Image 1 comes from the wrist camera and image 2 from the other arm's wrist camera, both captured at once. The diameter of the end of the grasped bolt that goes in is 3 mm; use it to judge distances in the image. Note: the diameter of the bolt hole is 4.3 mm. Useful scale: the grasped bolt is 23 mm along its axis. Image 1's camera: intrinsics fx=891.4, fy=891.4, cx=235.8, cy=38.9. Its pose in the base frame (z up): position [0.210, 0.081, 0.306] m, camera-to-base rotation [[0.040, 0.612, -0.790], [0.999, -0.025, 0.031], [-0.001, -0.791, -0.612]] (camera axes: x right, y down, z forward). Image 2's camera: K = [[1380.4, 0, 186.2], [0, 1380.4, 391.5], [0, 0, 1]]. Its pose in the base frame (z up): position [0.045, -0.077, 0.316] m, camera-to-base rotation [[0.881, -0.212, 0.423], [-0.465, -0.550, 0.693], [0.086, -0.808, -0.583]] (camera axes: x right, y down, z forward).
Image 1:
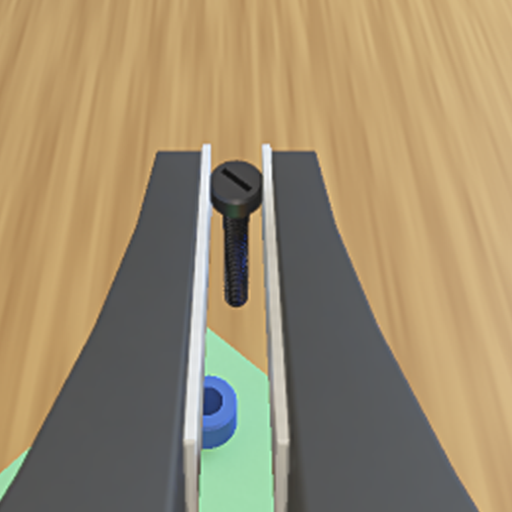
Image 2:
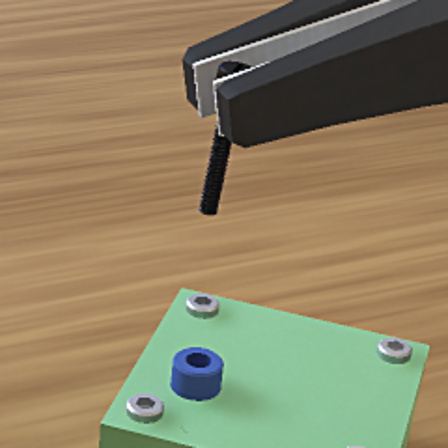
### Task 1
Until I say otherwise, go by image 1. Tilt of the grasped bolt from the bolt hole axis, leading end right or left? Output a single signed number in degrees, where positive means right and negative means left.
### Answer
0
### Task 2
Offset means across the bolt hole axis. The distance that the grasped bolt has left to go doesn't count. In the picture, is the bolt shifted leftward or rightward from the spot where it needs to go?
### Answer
It's shifted rightward.
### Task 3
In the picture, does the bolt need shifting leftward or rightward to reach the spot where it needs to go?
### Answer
It needs shifting leftward.
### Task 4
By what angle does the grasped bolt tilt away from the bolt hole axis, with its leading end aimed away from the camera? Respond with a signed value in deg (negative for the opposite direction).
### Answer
6
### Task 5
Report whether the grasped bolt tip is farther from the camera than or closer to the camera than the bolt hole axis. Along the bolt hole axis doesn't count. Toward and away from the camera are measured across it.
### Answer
closer
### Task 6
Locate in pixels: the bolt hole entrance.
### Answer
x=207, y=400
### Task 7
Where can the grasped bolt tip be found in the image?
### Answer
x=236, y=297
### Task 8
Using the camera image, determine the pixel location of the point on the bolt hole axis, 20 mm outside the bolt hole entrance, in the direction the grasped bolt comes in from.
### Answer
x=204, y=314
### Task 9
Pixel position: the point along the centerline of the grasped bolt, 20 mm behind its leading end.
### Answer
x=236, y=198
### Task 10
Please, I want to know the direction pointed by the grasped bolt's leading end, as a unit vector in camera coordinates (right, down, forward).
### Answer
[0.00, 0.72, 0.69]
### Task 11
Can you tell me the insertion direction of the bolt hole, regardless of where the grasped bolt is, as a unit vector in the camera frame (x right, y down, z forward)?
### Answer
[0.00, 0.79, 0.61]
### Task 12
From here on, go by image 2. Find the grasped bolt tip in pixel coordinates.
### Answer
x=207, y=211
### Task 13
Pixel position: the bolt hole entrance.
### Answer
x=198, y=360
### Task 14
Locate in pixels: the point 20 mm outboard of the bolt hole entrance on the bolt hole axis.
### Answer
x=210, y=253
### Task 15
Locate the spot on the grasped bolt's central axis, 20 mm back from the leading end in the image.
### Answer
x=233, y=89
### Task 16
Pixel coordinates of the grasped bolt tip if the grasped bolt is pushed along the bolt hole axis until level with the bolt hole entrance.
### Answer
x=193, y=345
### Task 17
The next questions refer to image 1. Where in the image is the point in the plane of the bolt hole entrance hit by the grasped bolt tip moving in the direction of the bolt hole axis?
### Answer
x=236, y=407
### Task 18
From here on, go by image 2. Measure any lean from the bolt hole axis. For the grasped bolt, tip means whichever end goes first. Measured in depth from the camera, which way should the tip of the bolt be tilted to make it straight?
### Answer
Away from the camera
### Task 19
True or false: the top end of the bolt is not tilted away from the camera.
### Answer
False
